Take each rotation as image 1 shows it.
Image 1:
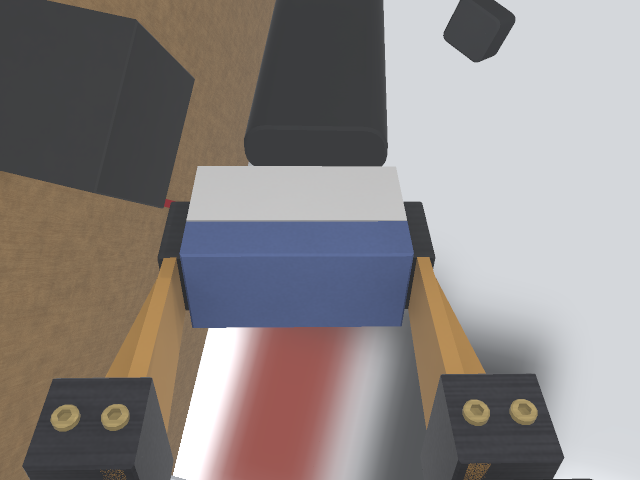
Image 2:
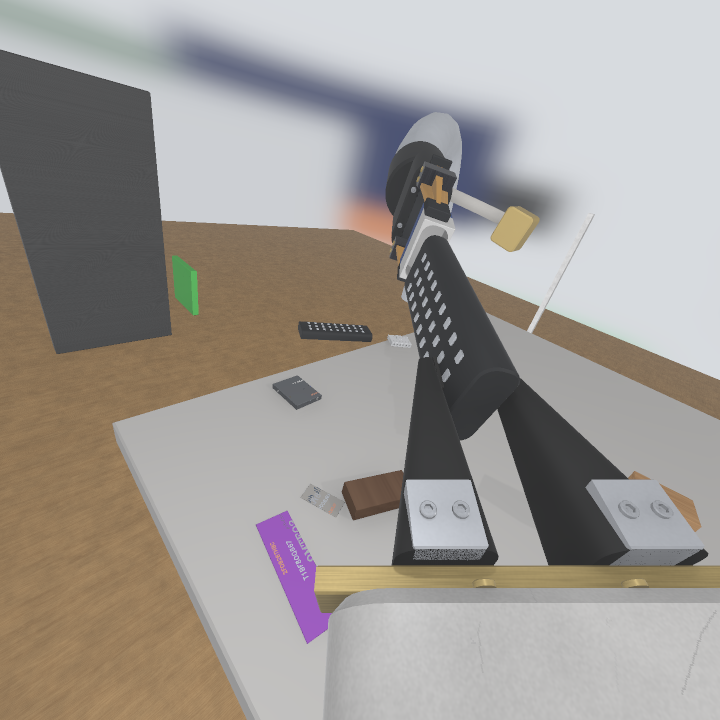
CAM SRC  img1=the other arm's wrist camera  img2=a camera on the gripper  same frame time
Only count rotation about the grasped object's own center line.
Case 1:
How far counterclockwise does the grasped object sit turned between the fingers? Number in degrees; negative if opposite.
19
